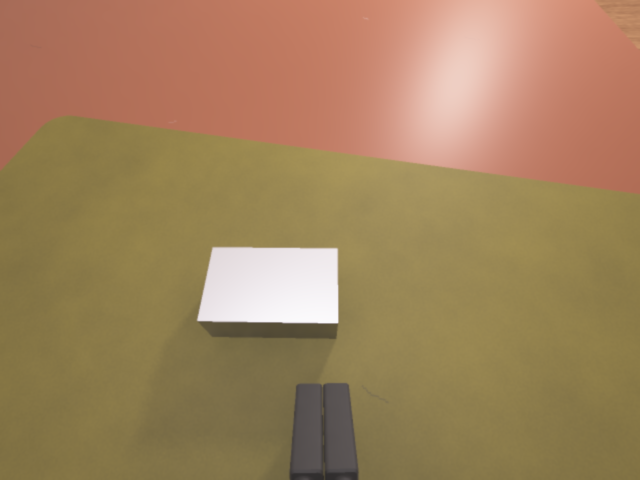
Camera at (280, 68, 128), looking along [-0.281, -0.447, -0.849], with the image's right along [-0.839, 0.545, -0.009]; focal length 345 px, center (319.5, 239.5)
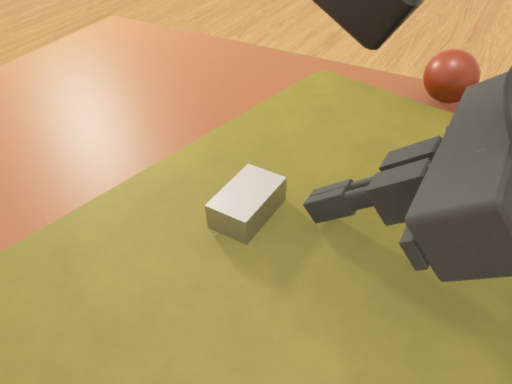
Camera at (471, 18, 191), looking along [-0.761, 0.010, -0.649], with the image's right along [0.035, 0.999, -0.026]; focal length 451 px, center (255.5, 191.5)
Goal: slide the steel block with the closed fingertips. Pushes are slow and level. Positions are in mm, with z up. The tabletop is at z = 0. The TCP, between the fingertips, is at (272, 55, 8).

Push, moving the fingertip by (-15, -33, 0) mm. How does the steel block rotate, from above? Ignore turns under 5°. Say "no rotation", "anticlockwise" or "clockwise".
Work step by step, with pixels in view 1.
The push goes from (322, 401) to (308, 295).
In view 1, it goes mostly up.
The center of mass is at (274, 293).
The push's line passes right of the center of mass.
Pushing up, right of the center of mass, turns it counterclockwise.
Answer: anticlockwise
